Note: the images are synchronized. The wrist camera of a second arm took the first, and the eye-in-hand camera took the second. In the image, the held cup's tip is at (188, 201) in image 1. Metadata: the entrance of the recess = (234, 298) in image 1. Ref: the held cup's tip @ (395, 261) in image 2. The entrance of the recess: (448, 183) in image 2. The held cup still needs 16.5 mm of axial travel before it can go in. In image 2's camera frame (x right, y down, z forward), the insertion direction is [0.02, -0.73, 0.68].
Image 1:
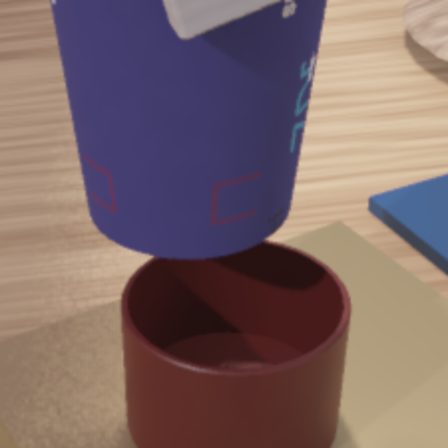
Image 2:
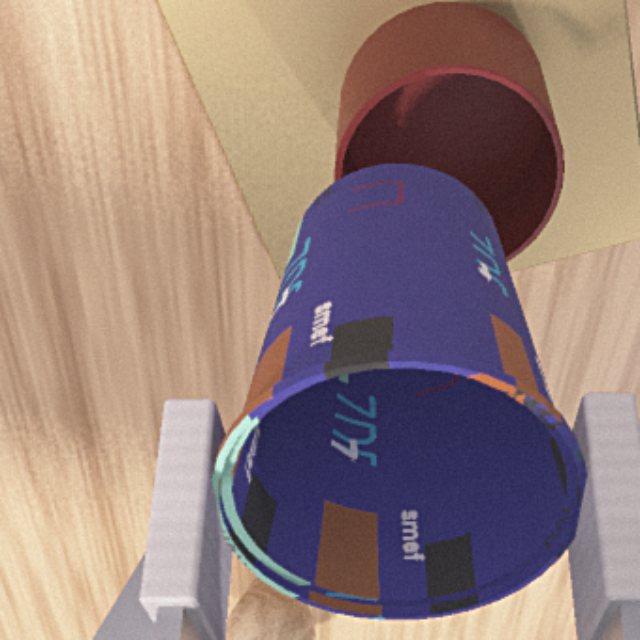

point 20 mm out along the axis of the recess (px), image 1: (236, 208)
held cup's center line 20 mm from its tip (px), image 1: (188, 102)
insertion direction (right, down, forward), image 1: [0.08, 0.78, 0.63]
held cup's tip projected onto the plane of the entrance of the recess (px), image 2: (395, 213)
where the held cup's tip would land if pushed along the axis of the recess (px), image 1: (189, 274)

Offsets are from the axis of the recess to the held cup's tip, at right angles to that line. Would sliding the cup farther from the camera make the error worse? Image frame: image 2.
Yes

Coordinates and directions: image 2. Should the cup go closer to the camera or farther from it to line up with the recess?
Closer

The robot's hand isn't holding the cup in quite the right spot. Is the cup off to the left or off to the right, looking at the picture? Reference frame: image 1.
It's off to the left.
